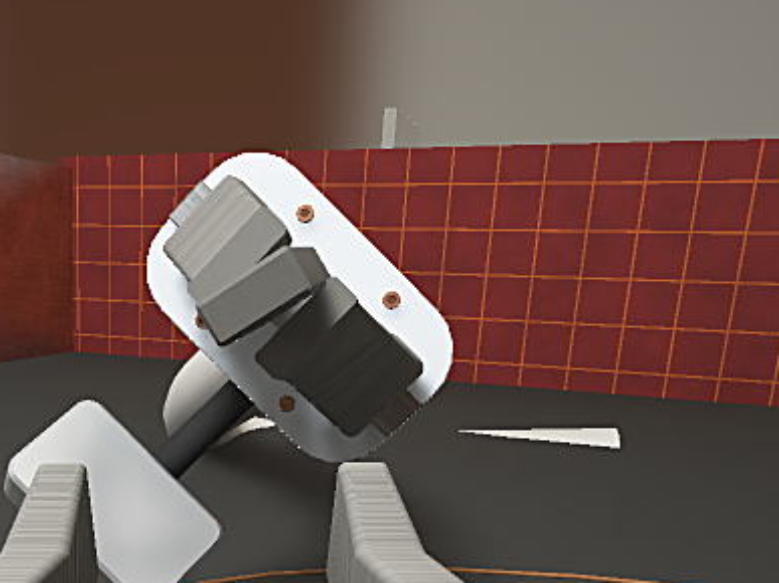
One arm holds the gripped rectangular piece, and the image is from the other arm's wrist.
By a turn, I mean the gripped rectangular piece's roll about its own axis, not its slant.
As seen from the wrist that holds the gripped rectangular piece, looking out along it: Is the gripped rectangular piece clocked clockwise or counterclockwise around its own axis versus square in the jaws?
counterclockwise
